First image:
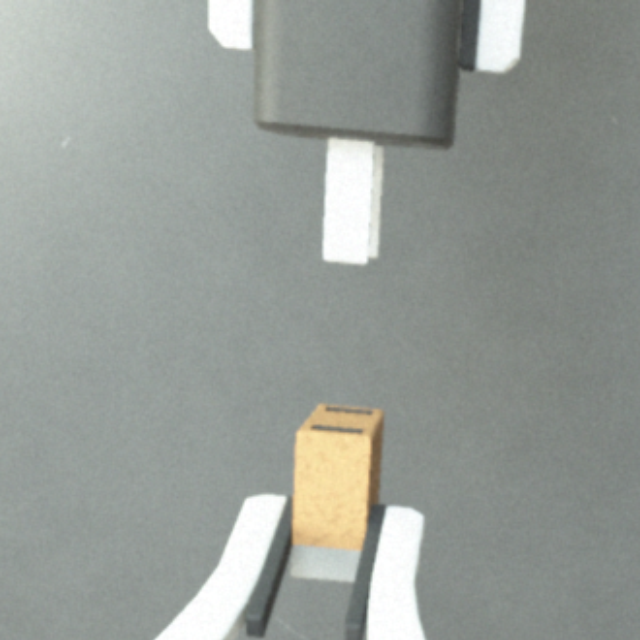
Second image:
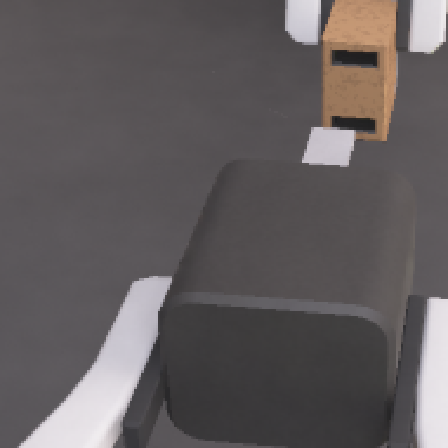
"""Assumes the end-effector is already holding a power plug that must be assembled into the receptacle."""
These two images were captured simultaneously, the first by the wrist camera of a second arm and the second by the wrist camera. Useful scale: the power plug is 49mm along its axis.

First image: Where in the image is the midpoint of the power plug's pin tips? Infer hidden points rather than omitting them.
(351, 259)
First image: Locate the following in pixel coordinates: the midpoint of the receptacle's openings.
(343, 419)
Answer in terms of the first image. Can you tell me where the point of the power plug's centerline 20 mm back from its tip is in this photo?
(359, 120)
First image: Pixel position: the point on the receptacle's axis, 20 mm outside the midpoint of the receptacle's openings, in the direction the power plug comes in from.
(350, 293)
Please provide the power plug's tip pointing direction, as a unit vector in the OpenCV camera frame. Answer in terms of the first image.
[-0.09, 0.96, 0.28]
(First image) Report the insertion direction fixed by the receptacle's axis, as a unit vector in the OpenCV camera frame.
[-0.09, 0.96, 0.28]
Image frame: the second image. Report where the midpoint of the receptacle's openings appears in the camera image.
(354, 92)
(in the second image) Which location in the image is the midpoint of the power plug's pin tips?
(334, 168)
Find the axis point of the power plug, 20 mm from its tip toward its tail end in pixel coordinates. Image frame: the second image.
(314, 242)
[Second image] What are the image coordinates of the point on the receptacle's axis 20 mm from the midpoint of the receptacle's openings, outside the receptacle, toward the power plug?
(338, 151)
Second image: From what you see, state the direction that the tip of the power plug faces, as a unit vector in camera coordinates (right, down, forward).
[0.05, -0.55, 0.84]
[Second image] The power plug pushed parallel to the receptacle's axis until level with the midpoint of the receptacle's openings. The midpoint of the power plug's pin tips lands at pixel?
(354, 92)
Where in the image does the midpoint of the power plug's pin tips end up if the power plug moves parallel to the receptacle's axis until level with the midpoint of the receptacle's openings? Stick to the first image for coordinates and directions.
(343, 419)
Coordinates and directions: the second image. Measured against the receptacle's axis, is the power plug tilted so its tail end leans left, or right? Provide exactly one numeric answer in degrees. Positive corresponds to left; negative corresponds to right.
0
